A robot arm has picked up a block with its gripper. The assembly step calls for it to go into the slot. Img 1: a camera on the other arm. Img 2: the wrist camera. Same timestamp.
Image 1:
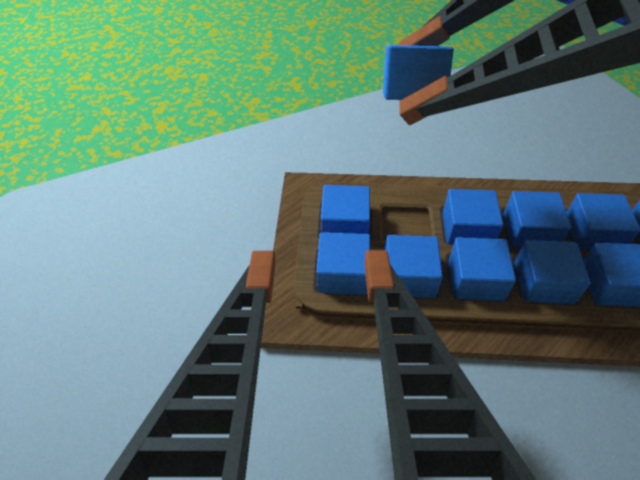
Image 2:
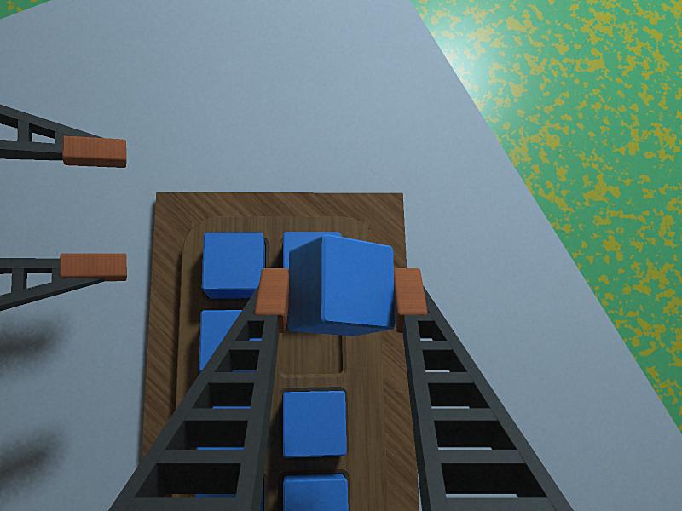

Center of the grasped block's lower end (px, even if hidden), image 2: [322, 293]

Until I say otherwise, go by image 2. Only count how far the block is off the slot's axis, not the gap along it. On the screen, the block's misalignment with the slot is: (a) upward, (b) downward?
(a) upward

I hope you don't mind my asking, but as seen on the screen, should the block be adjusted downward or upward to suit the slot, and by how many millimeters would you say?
Downward, 6.9 mm
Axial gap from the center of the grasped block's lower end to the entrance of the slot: 80.5 mm

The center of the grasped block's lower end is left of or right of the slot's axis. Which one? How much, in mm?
Right, 0.7 mm

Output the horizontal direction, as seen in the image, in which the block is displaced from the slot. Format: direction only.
right

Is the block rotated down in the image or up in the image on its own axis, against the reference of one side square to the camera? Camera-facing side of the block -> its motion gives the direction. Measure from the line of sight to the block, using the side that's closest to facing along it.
Up
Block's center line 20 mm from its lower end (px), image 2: [359, 282]
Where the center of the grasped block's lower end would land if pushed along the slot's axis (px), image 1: [394, 221]

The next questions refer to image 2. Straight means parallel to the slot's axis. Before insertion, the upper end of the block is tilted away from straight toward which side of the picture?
Right

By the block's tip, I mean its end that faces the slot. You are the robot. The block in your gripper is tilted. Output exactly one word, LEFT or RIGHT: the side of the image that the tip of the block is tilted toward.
LEFT
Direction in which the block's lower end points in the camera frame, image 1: [-0.02, 0.93, 0.38]
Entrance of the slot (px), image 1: [406, 223]
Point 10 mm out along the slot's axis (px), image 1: [409, 210]
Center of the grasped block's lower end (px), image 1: [413, 97]
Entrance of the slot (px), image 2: [312, 343]
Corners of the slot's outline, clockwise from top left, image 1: [382, 204], [429, 206], [433, 242], [383, 240]
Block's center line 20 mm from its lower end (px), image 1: [418, 47]
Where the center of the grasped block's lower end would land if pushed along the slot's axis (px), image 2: [314, 327]
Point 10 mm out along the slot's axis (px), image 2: [313, 340]

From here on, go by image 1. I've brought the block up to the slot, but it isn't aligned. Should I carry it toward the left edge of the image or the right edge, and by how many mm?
The right edge, 7.0 mm

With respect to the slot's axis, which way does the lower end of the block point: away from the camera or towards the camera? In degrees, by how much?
Towards, 29°
